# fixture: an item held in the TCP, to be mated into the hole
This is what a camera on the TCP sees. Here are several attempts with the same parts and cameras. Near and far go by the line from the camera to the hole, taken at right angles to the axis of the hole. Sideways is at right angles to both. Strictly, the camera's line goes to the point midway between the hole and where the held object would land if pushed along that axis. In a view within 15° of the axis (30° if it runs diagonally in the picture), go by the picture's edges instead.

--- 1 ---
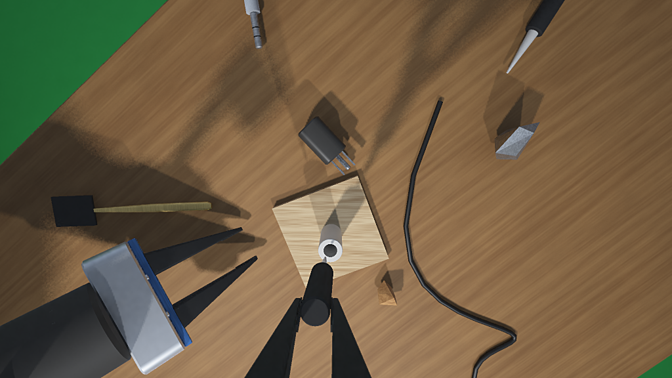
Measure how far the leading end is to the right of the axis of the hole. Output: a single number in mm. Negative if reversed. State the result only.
-3.8
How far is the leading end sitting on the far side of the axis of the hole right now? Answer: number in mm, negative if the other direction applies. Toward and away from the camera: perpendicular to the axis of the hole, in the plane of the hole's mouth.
2.4
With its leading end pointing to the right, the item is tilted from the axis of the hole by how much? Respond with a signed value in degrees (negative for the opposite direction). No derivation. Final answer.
1
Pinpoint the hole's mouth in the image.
x=330, y=250
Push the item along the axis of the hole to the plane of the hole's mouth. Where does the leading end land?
x=325, y=253
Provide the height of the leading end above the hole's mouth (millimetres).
10.4 mm

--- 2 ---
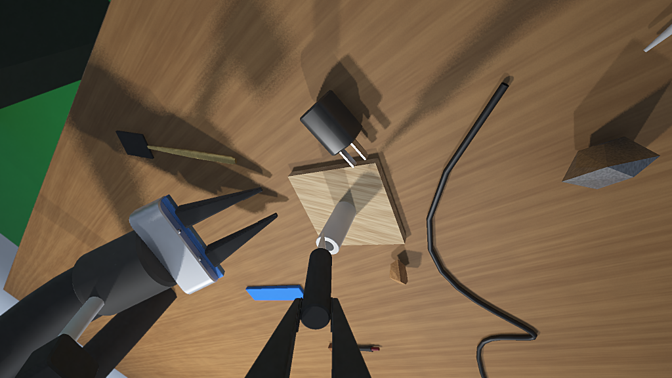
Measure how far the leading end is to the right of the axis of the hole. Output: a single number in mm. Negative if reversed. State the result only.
-7.6
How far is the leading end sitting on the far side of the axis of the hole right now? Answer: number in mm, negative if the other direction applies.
-11.5
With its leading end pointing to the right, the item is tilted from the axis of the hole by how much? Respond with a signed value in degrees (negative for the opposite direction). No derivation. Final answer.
-10
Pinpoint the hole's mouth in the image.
x=327, y=245
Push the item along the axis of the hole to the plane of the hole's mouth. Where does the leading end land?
x=323, y=233
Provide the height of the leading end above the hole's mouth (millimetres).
0.6 mm

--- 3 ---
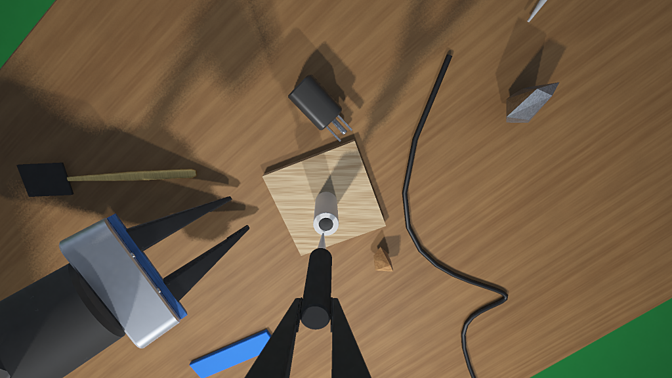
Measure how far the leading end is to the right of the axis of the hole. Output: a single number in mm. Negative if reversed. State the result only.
-2.2
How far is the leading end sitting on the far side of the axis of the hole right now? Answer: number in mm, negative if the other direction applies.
7.6
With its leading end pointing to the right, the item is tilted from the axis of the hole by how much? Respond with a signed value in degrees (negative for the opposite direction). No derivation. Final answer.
2
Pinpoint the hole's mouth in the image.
x=326, y=224
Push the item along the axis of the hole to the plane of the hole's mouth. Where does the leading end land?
x=323, y=232
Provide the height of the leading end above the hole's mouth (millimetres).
1.6 mm

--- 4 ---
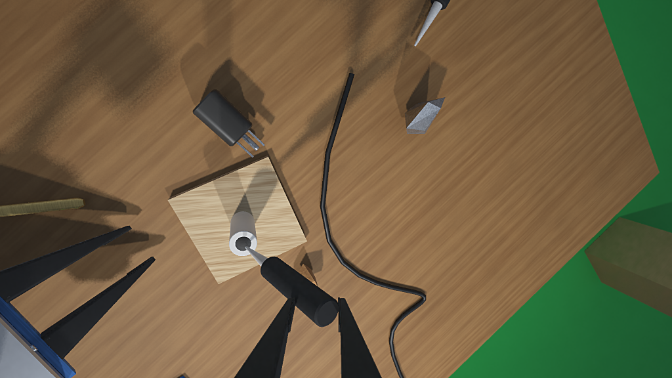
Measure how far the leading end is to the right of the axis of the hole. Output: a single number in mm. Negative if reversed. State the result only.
2.0
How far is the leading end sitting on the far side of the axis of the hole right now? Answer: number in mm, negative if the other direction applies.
1.7
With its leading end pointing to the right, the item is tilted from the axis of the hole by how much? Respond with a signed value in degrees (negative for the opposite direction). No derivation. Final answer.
-22
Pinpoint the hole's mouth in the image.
x=243, y=243
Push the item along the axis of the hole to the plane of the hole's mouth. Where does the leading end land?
x=246, y=245
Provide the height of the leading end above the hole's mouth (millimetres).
3.1 mm

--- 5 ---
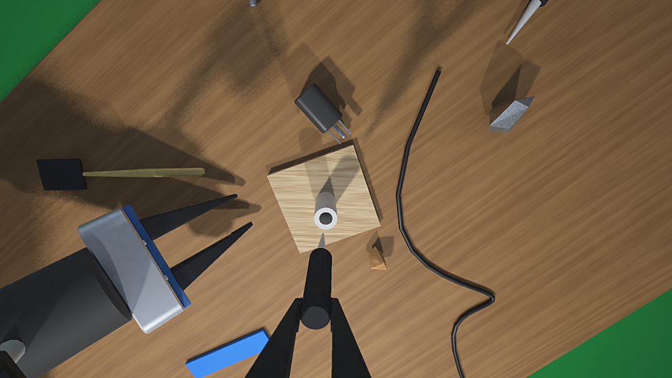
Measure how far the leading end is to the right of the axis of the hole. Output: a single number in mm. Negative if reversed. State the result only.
-2.5
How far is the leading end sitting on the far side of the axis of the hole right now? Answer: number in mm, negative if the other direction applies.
4.4
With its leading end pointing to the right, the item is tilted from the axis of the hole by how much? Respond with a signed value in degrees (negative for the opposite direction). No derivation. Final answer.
2
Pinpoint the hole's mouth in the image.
x=325, y=218
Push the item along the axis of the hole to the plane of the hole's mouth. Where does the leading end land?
x=323, y=223
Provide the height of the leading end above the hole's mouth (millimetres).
22.2 mm
